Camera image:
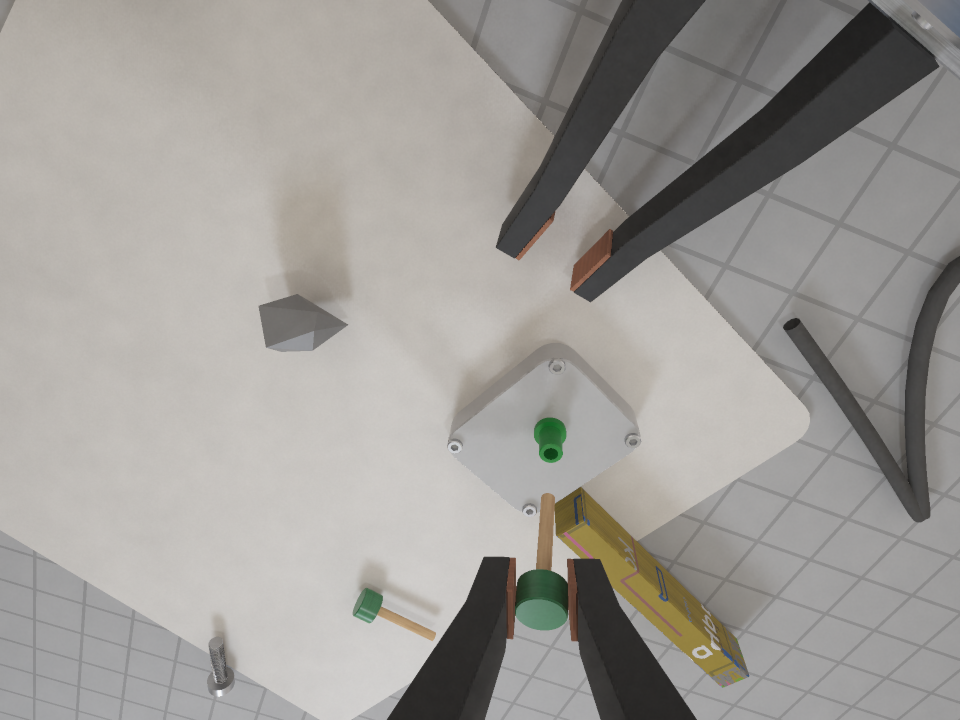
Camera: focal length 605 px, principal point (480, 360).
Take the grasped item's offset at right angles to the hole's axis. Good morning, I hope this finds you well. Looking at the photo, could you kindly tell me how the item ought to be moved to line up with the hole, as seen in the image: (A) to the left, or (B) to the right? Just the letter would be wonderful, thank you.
B
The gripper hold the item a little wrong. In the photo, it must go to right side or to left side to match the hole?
Right side
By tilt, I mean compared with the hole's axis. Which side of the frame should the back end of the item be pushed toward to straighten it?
Right
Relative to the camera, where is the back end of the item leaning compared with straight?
Away from the camera
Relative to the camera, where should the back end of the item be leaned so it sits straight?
Toward the camera
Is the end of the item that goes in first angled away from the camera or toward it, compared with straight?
toward
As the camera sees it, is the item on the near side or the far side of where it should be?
the near side
